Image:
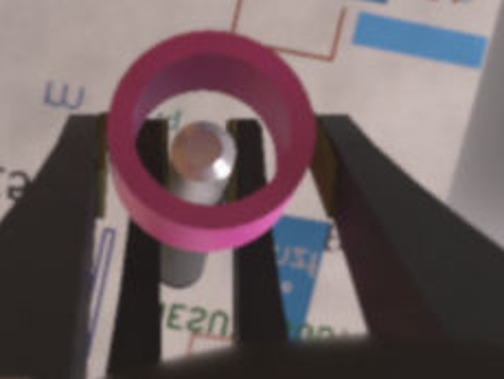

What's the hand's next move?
It's lined up and straight, so push it straight on.
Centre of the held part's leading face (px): (203, 159)
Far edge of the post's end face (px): (207, 130)
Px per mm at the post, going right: 7.1
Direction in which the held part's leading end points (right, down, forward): [0.00, 0.28, 0.96]
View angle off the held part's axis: 15.0°
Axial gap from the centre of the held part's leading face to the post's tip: 2 mm
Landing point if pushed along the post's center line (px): (202, 163)
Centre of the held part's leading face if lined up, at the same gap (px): (204, 144)
